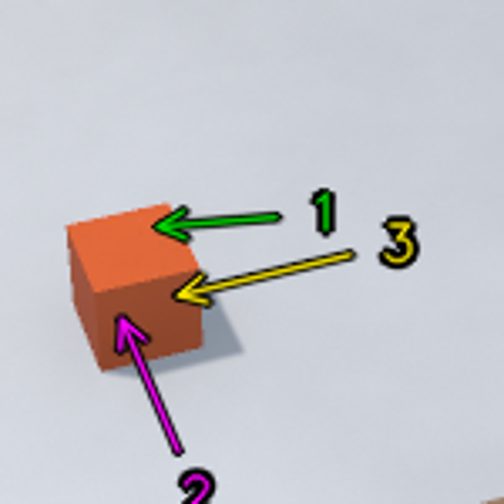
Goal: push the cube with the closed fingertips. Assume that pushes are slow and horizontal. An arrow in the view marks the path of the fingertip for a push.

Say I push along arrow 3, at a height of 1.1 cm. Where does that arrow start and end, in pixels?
From [350, 254] to [178, 295]

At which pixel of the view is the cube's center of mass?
[134, 286]

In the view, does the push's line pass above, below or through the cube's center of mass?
Below it

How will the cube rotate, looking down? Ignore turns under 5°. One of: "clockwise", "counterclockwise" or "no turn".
clockwise
